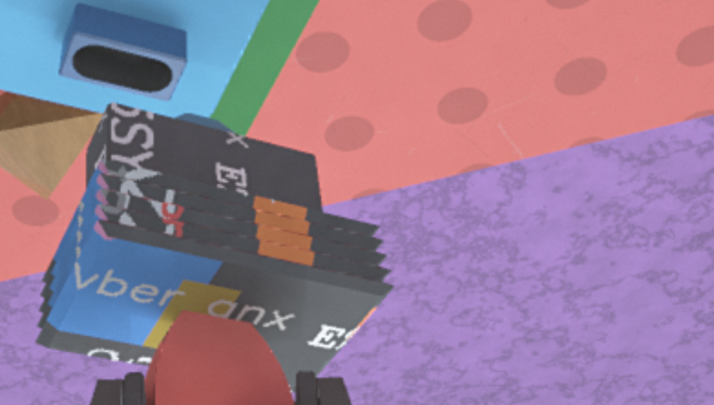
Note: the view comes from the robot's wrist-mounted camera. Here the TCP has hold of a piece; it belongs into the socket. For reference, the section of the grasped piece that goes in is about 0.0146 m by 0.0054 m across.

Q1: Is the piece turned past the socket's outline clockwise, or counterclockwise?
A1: clockwise
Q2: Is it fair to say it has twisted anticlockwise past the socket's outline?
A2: No
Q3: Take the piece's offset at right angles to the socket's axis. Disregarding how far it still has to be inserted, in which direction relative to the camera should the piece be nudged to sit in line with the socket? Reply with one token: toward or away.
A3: away
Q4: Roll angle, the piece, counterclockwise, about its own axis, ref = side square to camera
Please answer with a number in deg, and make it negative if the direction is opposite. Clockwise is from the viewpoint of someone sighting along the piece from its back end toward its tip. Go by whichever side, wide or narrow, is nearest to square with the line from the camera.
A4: -25
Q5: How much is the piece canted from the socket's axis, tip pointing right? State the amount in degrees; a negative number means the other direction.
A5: -1
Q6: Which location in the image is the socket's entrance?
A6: (122, 69)
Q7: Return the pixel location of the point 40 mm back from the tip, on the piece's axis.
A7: (215, 361)
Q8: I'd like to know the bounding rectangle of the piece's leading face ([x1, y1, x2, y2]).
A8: [180, 112, 221, 130]
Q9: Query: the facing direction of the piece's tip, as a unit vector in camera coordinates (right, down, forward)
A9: [-0.05, -0.64, 0.77]
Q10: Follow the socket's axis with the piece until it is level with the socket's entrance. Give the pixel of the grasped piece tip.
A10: (198, 62)
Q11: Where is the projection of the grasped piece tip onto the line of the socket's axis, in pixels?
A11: (119, 129)
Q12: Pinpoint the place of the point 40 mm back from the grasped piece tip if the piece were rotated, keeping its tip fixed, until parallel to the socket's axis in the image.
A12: (209, 361)
